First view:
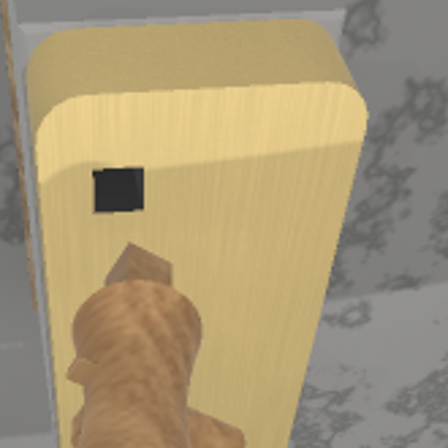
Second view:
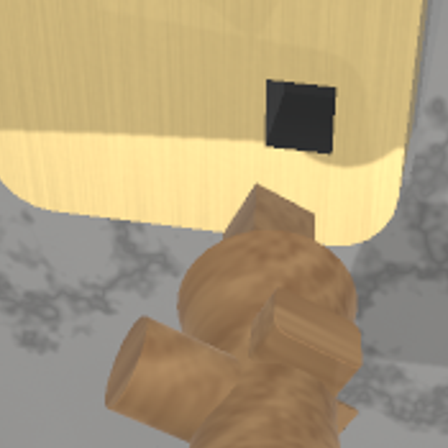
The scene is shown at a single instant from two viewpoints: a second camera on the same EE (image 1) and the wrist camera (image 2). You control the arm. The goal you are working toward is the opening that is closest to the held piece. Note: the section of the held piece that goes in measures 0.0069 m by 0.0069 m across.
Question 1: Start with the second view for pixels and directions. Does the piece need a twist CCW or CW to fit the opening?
It needs a 29° twist CCW.

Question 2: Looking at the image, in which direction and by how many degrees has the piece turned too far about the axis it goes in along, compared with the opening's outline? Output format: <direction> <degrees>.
clockwise 29

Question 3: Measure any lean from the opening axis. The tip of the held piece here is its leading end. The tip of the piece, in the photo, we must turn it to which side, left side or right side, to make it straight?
right

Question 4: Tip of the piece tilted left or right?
Left

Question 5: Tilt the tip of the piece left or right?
Right

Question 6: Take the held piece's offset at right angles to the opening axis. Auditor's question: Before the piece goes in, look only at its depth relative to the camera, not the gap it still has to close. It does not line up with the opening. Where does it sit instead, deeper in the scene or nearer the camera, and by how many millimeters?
Deeper in the scene, 1 mm

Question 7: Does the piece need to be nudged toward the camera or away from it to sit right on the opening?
Toward it

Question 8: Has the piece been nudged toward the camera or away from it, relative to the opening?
Away from it
